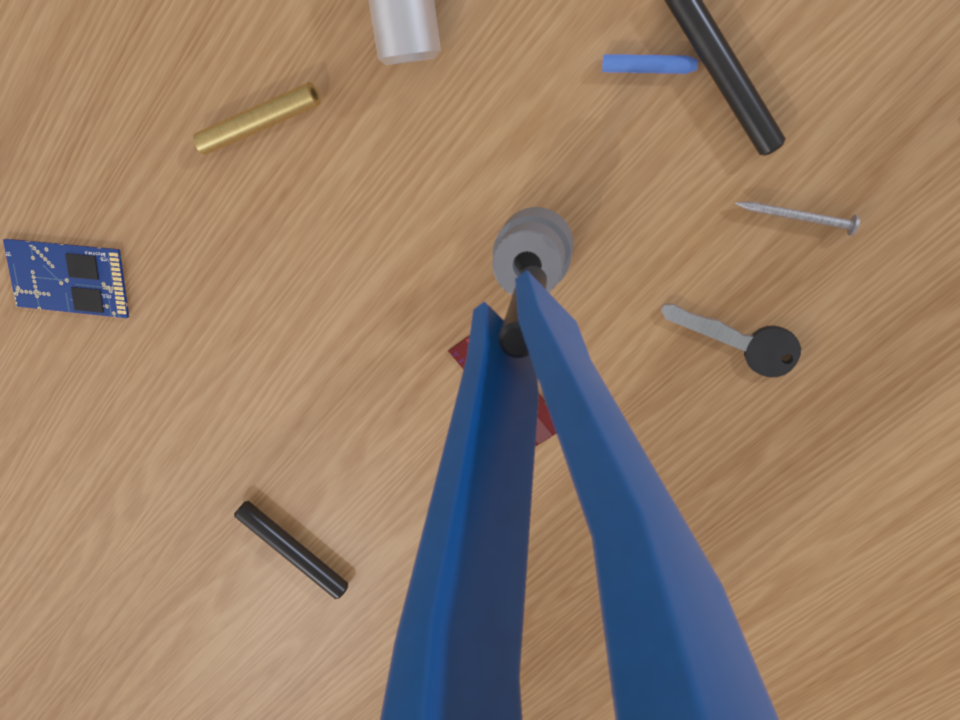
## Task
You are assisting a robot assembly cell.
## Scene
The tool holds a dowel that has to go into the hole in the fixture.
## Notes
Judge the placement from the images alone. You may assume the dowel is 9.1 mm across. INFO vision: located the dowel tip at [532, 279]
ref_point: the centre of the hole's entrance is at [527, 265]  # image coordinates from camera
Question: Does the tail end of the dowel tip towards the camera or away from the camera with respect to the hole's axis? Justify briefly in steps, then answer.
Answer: Leading end at [532, 279]
50 mm back along its center line: [520, 328]
If it were straight, that would be at [512, 334]
The difference has a component of 8.1 px towards the camera
At about 3.78 px/mm, that's 8.1 / 3.78 = 2.1 mm
Its tail end leans asin(2.1 / 50) = 2° that way, so its leading end points away from the camera
Answer: Towards

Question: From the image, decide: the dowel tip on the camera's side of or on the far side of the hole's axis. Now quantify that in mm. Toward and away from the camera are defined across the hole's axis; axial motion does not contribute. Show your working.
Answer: Leading end at [532, 279], hole at [527, 265]
Gap along the axis ≈ 10.0 mm
Pushed straight in, it lands at [535, 271]
Its miss has a component of 1.9 px away from the camera
Scale that way ≈ 3.01 px/mm
Offset = 1.9 / 3.01 = 0.6 mm
Answer: 0.6 mm to the far side

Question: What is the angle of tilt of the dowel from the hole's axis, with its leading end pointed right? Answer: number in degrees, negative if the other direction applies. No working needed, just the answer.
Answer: -2
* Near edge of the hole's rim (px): [532, 252]
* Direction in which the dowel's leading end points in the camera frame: [0.13, -0.34, 0.93]
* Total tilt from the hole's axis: 3 degrees
